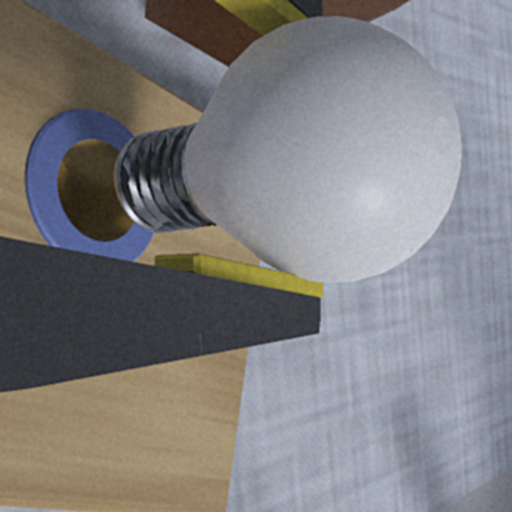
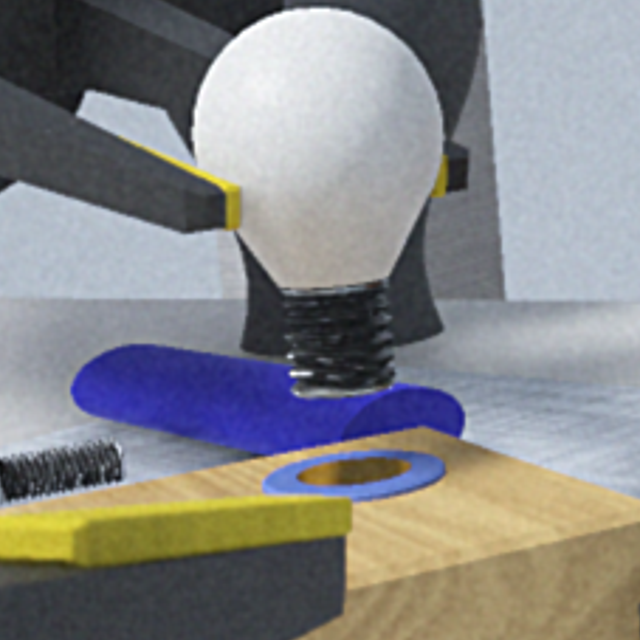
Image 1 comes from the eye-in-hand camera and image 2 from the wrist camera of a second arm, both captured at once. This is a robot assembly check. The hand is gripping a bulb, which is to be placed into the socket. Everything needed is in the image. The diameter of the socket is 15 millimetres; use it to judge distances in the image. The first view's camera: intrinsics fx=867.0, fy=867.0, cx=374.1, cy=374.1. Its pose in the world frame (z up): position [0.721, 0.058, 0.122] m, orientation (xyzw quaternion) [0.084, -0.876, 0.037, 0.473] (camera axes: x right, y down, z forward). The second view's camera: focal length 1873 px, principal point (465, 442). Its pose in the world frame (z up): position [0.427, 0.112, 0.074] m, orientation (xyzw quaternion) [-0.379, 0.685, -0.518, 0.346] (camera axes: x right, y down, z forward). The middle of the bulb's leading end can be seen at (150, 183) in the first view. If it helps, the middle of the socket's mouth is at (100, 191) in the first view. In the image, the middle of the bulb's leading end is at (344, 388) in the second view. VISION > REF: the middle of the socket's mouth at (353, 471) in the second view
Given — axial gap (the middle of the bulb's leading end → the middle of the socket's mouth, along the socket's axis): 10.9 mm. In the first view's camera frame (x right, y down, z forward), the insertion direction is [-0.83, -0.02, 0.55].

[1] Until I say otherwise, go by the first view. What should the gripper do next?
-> It's lined up and straight, so guide it straight in.
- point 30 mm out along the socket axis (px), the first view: (253, 167)
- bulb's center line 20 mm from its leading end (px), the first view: (257, 166)
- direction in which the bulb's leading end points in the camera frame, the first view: [-0.83, -0.01, 0.56]
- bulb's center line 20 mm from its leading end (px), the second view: (328, 232)
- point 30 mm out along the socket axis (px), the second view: (331, 239)
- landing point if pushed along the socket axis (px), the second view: (352, 471)
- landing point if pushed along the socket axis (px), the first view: (99, 191)
